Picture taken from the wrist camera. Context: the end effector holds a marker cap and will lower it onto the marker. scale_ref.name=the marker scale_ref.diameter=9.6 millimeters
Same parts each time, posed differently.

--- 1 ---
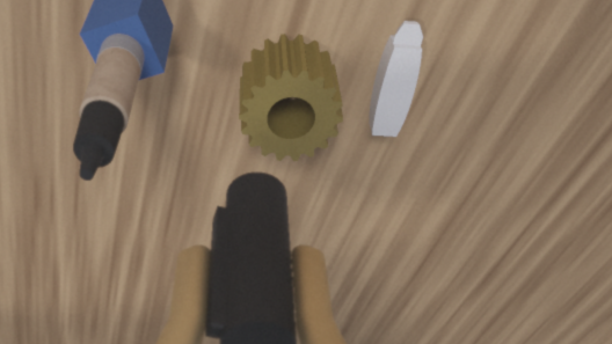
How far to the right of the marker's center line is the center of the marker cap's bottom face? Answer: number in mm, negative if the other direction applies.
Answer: 35
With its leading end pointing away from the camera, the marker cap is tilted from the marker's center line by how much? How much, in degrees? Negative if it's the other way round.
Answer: 0

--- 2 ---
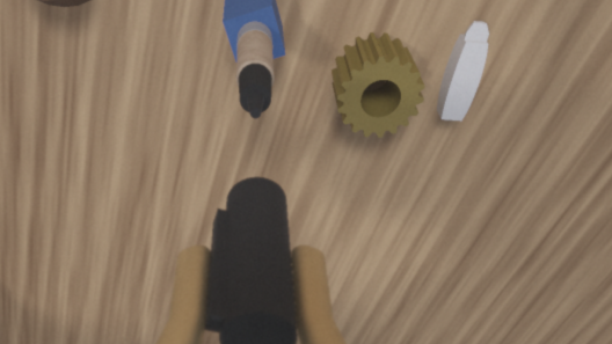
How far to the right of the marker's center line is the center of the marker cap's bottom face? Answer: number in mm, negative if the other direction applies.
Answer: 0
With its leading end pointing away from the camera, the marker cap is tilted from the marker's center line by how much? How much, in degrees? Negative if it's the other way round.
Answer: 0

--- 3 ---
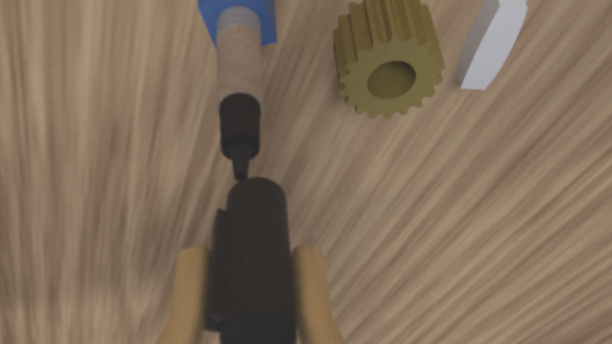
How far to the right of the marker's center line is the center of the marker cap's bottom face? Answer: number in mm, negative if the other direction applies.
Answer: 3
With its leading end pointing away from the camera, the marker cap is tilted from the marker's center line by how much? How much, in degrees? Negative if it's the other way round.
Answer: 16

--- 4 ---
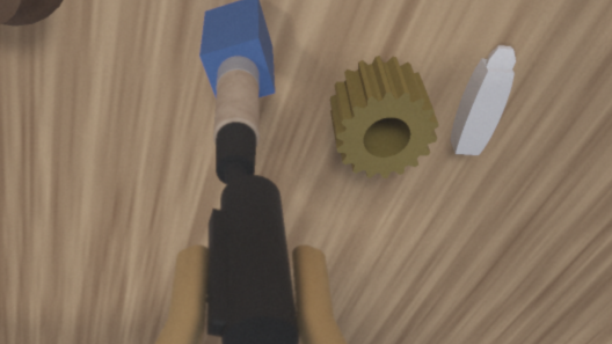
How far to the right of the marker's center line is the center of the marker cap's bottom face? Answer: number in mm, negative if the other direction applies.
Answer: 3
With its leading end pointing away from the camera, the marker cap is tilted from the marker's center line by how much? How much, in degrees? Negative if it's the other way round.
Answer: 2

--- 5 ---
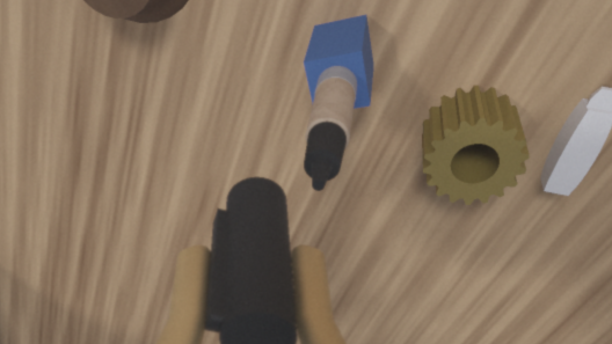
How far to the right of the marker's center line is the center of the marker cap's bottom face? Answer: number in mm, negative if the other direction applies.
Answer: -12
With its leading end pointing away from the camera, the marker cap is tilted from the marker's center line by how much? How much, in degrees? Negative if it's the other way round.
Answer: 2

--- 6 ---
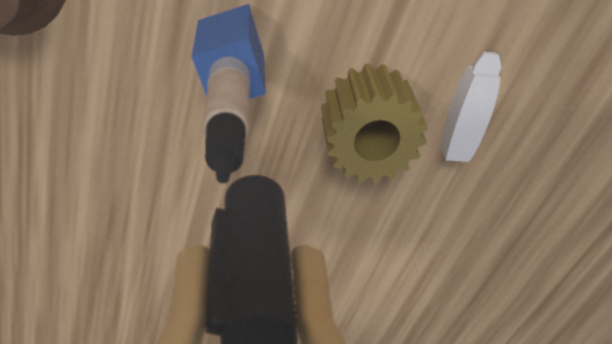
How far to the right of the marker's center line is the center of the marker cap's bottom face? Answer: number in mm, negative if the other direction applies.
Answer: 7
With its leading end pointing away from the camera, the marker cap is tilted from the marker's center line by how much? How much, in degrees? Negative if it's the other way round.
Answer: -2

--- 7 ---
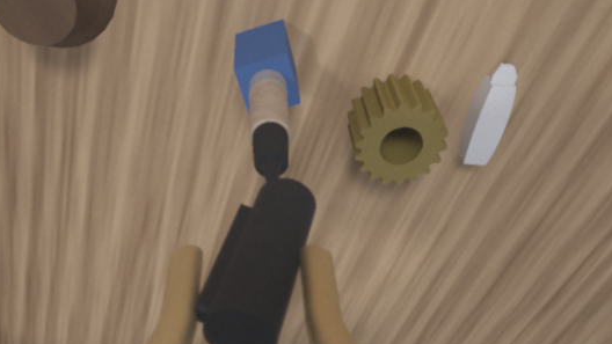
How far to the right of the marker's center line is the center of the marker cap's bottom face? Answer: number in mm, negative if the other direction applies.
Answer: 3

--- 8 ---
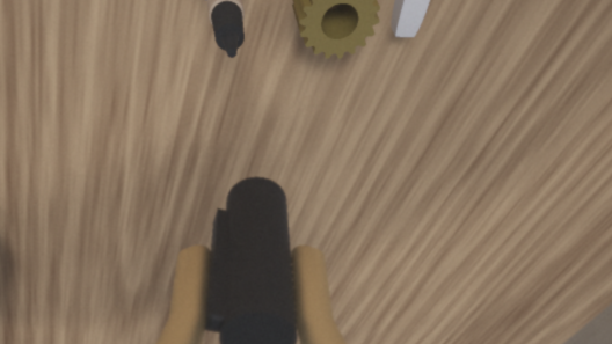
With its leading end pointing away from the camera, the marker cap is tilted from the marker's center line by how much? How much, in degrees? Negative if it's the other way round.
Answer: 10
